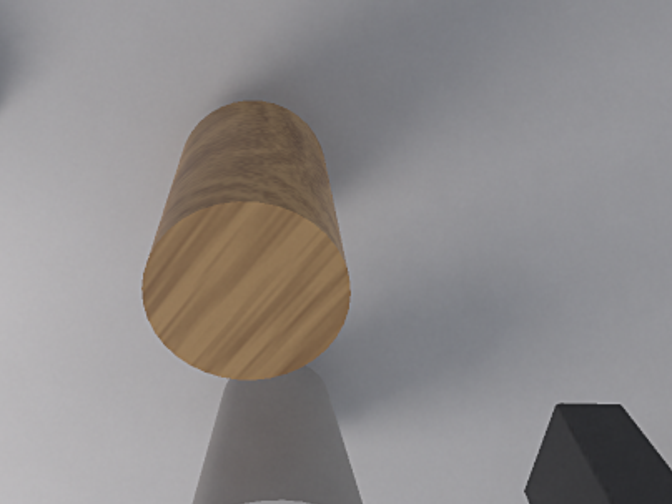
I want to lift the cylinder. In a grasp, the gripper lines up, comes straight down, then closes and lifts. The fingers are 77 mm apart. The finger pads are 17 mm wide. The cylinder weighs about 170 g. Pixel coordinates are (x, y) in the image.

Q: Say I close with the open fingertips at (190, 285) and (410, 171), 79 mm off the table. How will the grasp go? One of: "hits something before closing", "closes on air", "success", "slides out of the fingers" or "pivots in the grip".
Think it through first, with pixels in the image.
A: Way in: a finger hits the cylinder at (168, 298).
Answer: hits something before closing
